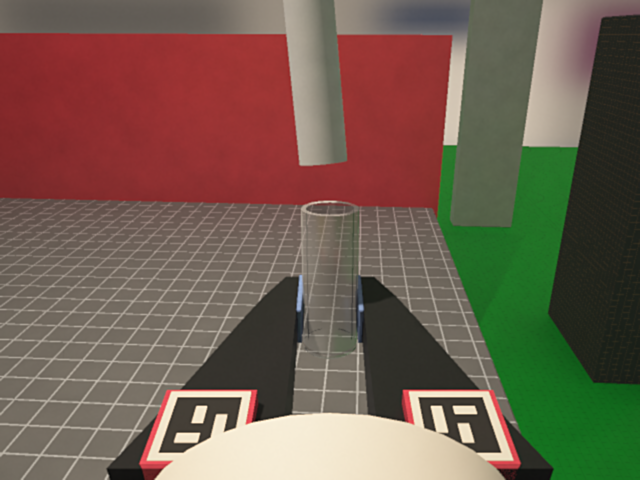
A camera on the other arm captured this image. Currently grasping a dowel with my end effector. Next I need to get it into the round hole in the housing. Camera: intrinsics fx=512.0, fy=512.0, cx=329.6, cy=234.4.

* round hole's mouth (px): [330, 208]
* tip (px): [323, 162]
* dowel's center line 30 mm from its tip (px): [311, 33]
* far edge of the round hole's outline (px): [329, 202]
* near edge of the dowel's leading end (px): [323, 164]
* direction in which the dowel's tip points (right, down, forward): [0.09, 0.97, 0.21]
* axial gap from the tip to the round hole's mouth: 12 mm
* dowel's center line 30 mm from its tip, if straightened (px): [322, 31]
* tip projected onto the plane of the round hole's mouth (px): [323, 209]
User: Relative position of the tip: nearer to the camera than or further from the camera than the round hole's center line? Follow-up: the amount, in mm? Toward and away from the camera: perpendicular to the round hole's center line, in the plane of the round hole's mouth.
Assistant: nearer, 1 mm
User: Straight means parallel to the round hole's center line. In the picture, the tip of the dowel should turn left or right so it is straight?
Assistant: left
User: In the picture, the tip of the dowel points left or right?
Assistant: right
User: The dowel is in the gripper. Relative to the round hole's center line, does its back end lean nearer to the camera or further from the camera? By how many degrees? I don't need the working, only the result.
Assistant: further, 6°
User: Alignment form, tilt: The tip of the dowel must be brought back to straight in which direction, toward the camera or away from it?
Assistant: The tip must be brought back 6° away from the camera.
